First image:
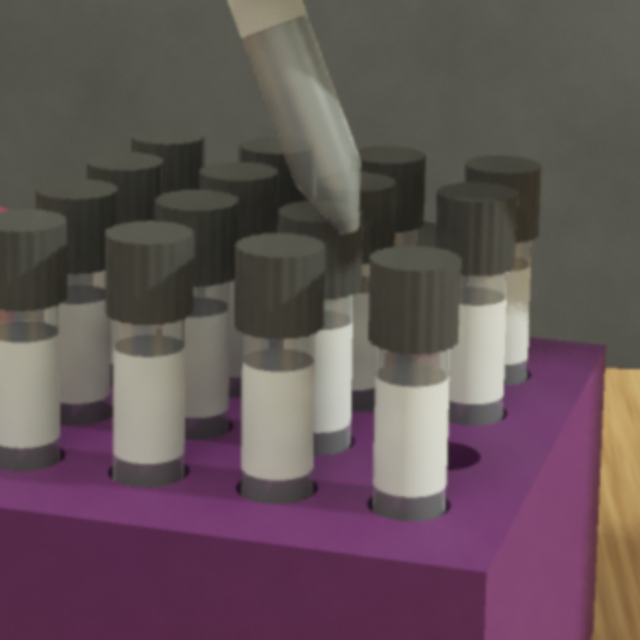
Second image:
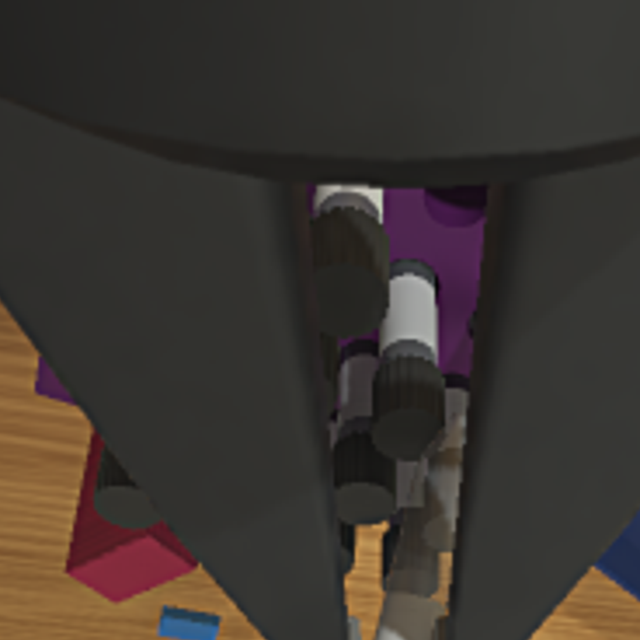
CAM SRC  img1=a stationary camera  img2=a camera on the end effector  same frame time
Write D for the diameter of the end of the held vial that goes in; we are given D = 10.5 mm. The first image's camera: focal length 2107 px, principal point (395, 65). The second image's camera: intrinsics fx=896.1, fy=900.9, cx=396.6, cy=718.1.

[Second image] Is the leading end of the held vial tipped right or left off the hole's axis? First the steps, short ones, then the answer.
Leading end at (459, 418)
30 mm back along its center line: (419, 585)
If it were straight, that would be at (465, 562)
The difference has a component of 48.8 px left
At about 6.17 px/mm, that's 48.8 / 6.17 = 7.9 mm
Its back end leans asin(7.9 / 30) = 15° that way, so its leading end points right
=> right
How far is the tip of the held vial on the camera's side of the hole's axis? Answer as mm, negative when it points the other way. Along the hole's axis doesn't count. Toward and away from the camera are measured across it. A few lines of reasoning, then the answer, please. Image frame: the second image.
The second image: leading end at (459, 418), hole at (458, 195)
The first image: leading end at (349, 232), hole at (441, 455)
Let g be the gap along the axis, d the offset away from the second image's camera, and s the offset to the right in the second image
s ≈ -1.5 mm
In the second image it looks 32.8 mm out along the axis: 0.56 g + 0.83 d + 0.01 s = 32.8
In the first image it looks 32.7 mm out along the axis: 0.93 g - 0.11 d - 0.35 s = 32.7
Solving: g = 36.4 mm, d = 15.0 mm
=> -15.0
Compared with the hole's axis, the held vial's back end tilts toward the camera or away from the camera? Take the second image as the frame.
away
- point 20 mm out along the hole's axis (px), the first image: (445, 332)
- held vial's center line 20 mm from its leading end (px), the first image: (304, 107)
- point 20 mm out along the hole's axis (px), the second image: (462, 273)
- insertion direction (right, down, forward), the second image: [0.00, -0.90, 0.44]
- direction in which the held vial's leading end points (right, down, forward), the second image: [0.23, -0.97, 0.11]
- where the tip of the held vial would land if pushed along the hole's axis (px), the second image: (453, 272)
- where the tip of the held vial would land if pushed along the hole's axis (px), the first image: (345, 460)
